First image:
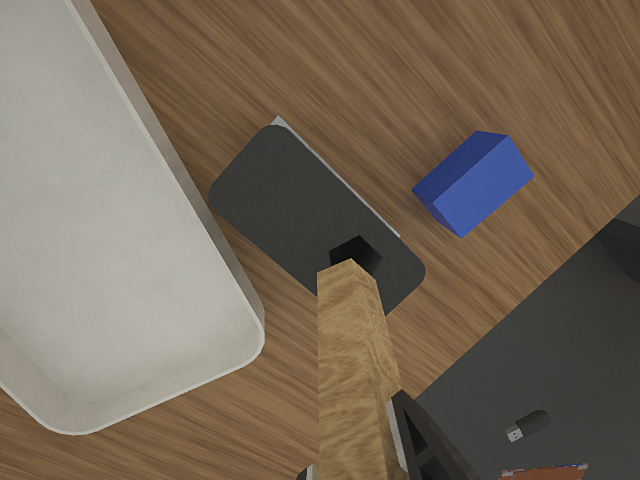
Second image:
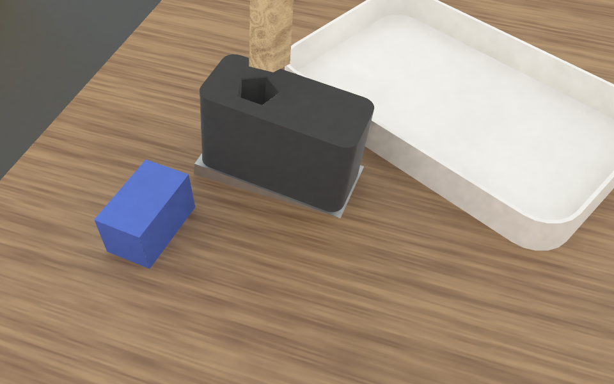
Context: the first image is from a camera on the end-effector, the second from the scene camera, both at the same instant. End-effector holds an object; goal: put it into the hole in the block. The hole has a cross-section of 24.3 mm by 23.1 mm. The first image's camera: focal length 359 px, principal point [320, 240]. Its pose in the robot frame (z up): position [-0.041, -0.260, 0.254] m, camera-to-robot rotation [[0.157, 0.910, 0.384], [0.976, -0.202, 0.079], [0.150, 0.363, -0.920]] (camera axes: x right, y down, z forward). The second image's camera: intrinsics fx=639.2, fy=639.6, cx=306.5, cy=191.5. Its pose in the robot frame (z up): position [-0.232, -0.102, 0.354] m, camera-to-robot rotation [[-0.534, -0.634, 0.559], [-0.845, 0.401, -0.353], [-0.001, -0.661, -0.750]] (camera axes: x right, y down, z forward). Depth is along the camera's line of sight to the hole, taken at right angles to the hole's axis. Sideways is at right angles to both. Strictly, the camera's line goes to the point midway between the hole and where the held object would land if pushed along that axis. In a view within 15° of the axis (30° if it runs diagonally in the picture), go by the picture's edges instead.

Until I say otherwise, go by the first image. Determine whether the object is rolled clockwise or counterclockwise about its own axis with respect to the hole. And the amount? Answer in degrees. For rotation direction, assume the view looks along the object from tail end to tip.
clockwise, 1°

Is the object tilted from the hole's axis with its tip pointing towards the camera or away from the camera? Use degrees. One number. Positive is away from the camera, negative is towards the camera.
-10

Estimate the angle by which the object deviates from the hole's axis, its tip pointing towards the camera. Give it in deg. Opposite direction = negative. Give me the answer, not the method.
10

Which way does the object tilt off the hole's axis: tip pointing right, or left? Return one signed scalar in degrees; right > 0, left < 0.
8

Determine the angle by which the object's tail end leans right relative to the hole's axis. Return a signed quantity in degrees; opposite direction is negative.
-8
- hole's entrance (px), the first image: [354, 262]
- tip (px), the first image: [344, 284]
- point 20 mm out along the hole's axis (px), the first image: [362, 280]
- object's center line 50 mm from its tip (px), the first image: [357, 390]
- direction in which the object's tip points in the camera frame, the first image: [-0.01, -0.49, 0.87]
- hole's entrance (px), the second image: [257, 89]
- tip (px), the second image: [268, 62]
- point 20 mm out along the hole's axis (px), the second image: [259, 62]
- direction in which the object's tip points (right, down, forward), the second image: [-0.07, 0.78, 0.62]
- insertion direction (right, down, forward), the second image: [-0.10, 0.63, 0.77]
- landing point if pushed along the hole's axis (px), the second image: [266, 84]
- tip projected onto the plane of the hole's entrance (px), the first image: [339, 268]
